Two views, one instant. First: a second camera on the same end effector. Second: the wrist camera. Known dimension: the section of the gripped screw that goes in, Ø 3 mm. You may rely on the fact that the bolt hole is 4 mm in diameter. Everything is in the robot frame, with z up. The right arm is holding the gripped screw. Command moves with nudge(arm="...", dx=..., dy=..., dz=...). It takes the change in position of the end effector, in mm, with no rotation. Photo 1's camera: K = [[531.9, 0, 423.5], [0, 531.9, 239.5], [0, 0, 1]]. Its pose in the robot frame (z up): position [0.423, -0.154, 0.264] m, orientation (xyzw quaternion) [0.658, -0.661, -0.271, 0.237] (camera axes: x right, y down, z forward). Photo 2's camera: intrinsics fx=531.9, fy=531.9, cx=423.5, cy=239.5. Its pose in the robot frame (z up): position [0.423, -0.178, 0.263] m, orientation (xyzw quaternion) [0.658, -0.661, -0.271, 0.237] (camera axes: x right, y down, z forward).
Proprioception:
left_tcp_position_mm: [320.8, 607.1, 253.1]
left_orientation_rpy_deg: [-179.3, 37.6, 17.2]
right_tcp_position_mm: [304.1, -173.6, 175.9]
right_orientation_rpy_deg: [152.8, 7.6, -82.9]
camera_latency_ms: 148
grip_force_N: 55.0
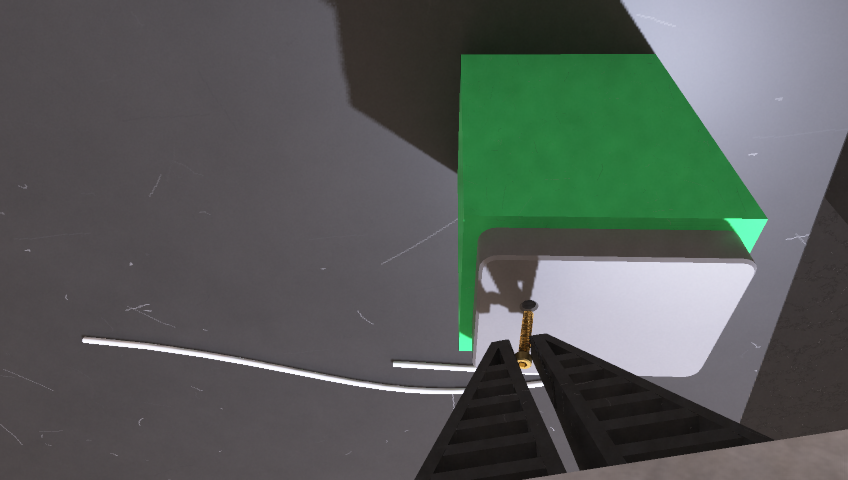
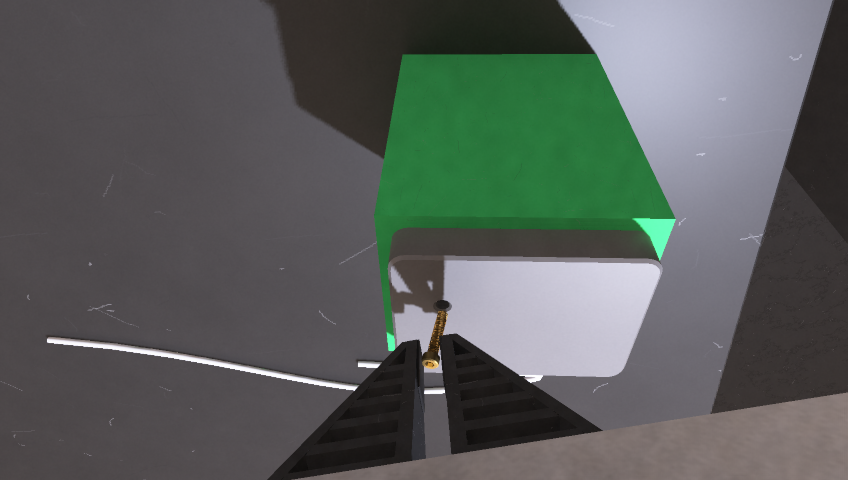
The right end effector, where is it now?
[304.1, -173.6, 175.9]

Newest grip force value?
55.0 N
